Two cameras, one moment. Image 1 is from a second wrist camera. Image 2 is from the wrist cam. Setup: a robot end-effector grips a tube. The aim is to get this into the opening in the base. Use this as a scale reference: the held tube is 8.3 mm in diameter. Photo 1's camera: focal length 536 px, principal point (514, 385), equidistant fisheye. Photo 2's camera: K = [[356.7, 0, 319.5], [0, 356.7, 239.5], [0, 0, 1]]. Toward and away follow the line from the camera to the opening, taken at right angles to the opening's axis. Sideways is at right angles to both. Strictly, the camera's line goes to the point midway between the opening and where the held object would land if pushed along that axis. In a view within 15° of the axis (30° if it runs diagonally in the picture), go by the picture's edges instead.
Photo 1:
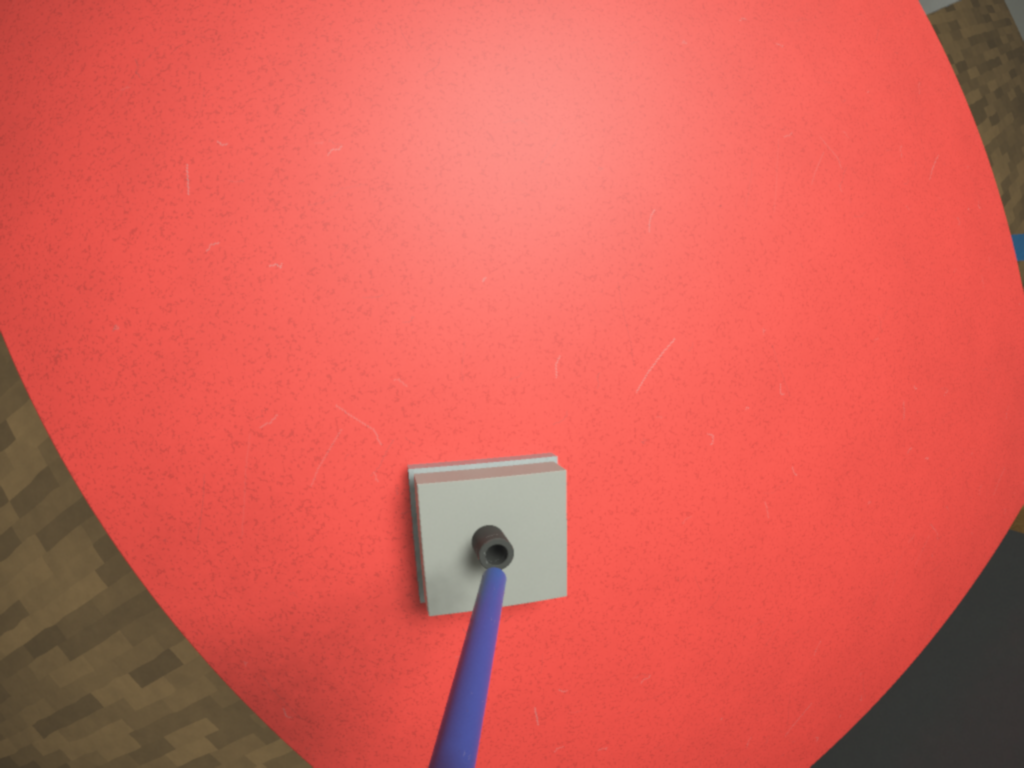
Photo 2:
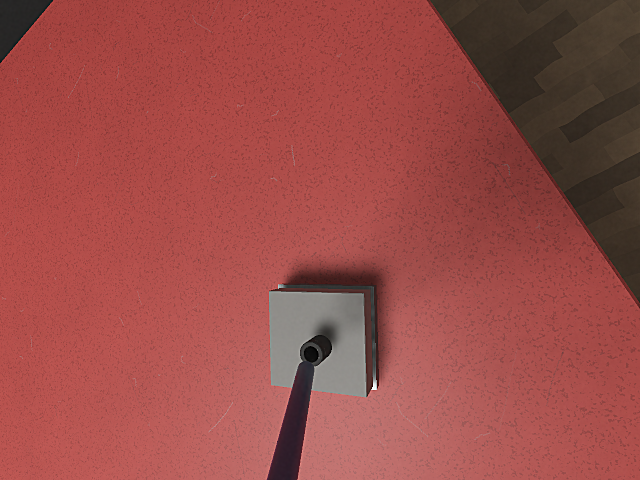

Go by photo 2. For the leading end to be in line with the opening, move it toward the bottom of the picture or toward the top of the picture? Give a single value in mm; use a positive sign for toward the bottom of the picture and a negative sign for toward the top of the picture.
-0.6
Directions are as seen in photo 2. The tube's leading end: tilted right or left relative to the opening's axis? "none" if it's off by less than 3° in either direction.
left
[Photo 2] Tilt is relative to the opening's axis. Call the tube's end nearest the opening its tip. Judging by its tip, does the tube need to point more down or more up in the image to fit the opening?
down
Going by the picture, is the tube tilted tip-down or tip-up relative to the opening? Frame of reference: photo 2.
tip-up
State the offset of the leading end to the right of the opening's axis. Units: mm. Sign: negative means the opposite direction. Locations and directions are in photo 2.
5.9
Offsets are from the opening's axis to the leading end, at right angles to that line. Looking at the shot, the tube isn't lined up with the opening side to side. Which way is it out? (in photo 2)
Right
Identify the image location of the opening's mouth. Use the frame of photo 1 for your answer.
(496, 555)
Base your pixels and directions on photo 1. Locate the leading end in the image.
(494, 578)
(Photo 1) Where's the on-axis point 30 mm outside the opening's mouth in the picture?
(518, 589)
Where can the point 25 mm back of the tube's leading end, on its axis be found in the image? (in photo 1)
(487, 610)
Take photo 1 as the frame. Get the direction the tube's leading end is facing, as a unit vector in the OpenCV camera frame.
[0.05, -0.04, 1.00]
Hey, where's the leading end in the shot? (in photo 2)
(306, 369)
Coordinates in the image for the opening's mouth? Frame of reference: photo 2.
(311, 354)
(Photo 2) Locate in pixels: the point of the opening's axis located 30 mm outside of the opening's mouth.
(286, 373)
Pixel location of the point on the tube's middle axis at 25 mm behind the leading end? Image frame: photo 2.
(300, 393)
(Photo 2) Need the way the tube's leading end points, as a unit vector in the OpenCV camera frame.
[0.05, -0.04, 1.00]
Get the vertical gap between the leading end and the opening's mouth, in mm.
21.0 mm
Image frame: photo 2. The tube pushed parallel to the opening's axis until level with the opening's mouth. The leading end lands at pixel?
(321, 356)
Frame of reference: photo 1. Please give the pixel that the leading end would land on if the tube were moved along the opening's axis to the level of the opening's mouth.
(481, 555)
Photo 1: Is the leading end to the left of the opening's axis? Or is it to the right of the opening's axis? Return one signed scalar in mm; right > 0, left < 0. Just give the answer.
-5.0
